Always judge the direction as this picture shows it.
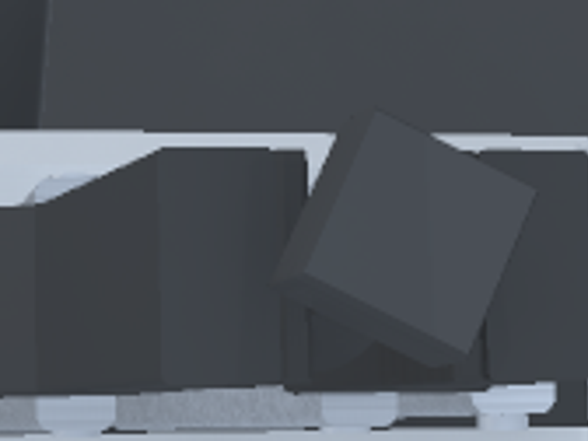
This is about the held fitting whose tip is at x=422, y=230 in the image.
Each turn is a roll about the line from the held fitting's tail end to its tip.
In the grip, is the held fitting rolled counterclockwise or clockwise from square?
clockwise
